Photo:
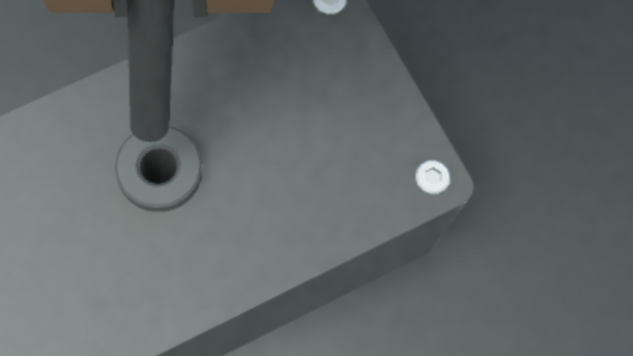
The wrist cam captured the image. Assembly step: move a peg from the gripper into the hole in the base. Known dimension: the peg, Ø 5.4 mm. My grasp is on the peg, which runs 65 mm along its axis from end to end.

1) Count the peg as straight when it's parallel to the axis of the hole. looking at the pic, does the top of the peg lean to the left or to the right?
right
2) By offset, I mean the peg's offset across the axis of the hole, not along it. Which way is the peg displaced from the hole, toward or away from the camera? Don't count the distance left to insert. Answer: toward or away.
away
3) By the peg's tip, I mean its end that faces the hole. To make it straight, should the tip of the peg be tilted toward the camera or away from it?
The tip should be tilted 9° away from the camera.
